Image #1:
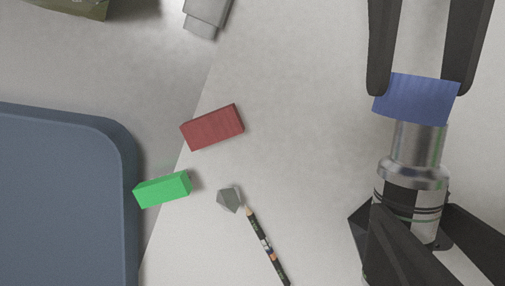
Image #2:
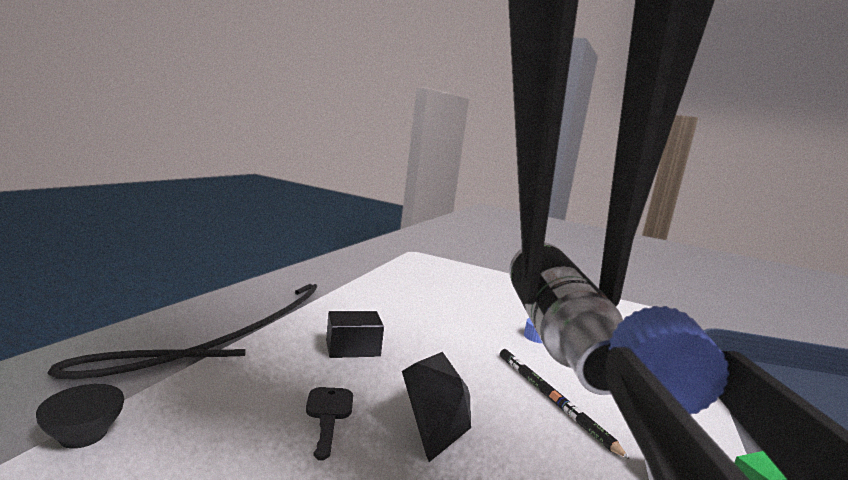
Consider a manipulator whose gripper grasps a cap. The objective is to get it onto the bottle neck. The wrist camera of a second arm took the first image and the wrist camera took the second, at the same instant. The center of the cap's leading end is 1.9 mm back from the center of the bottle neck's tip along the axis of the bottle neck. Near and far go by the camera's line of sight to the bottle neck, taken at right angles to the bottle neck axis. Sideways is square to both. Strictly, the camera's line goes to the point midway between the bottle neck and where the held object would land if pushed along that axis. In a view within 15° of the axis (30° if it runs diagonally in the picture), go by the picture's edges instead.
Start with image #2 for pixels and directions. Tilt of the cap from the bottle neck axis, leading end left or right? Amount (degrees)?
Right, 8 degrees
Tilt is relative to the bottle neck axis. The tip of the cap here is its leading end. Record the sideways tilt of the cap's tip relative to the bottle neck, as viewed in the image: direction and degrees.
Right, 8°
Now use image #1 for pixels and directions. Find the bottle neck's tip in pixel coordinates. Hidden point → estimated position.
(422, 117)
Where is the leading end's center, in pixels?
(406, 117)
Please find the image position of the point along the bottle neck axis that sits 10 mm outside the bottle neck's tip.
(427, 89)
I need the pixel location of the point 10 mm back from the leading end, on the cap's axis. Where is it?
(416, 87)
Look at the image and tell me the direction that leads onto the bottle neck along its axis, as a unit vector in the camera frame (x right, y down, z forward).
[0.00, 0.95, 0.32]
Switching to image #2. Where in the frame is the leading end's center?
(655, 346)
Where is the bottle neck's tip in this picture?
(609, 367)
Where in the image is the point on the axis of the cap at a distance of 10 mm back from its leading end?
(669, 368)
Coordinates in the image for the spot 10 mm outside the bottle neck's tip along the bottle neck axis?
(625, 390)
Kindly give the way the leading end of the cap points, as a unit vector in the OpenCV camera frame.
[0.14, -0.29, 0.95]
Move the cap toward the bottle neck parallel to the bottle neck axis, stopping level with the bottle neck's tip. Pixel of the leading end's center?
(652, 342)
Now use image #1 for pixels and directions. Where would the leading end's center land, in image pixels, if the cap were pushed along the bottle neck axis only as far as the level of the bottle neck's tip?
(405, 123)
